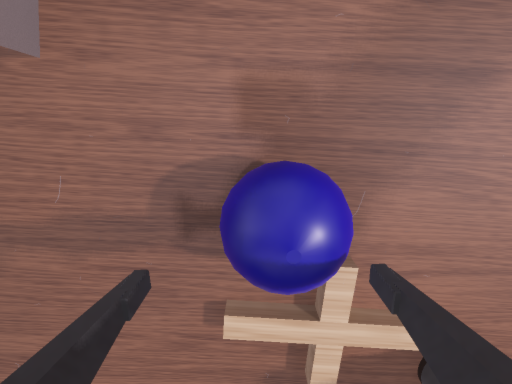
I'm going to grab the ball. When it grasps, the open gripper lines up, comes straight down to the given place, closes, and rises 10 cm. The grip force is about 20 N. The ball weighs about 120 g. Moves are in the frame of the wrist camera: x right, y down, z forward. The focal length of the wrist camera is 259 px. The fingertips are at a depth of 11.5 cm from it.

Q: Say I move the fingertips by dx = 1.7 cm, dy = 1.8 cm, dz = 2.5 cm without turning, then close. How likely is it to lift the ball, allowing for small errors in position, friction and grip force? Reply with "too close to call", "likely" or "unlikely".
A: unlikely
